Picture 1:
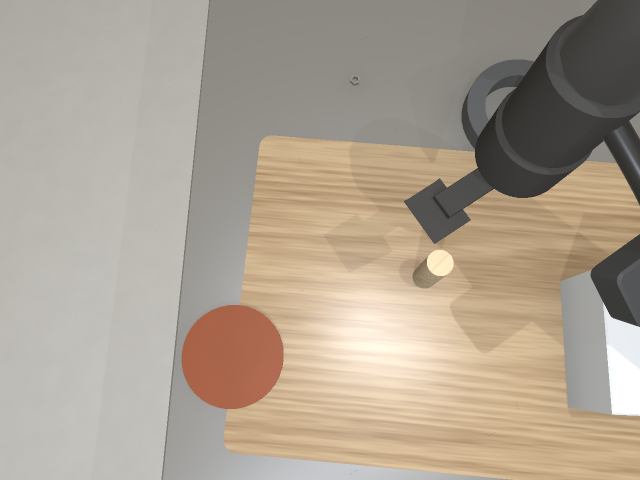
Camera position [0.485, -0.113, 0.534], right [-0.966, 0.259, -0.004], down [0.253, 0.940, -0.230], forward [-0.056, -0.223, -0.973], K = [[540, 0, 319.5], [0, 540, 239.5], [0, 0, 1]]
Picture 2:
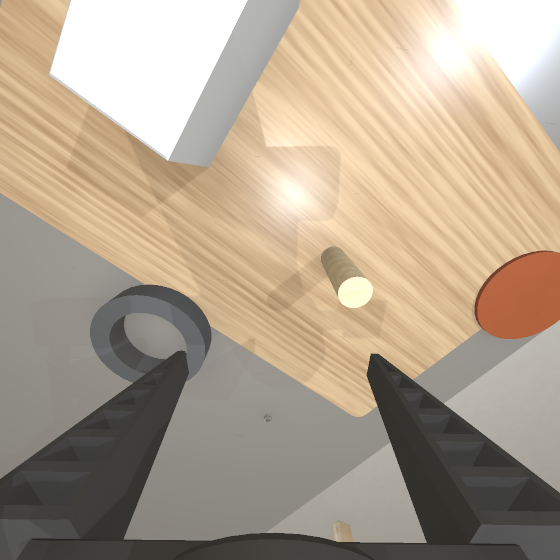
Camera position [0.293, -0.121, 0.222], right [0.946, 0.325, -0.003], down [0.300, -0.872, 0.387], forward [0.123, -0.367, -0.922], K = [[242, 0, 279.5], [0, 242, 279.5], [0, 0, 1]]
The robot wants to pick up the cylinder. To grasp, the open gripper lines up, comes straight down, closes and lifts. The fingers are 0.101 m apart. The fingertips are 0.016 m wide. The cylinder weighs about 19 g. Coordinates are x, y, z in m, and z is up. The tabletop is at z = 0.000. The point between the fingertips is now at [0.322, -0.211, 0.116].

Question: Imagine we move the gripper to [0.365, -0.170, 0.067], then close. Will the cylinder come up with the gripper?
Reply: Yes.
